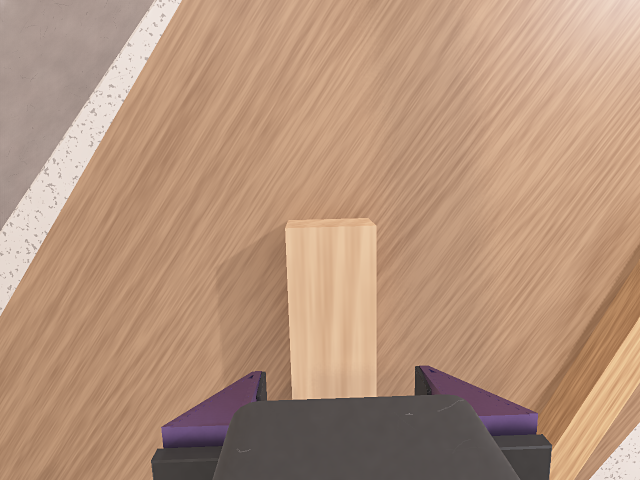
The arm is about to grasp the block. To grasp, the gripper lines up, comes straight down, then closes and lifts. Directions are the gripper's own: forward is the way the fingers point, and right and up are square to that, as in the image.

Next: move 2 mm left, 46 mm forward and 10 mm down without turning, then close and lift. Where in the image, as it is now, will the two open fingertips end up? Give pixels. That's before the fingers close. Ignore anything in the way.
(273, 360) and (389, 356)

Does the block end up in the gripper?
No

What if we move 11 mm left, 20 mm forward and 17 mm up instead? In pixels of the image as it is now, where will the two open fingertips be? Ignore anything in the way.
(245, 333) and (380, 328)

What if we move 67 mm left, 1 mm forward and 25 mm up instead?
(92, 337) and (245, 333)
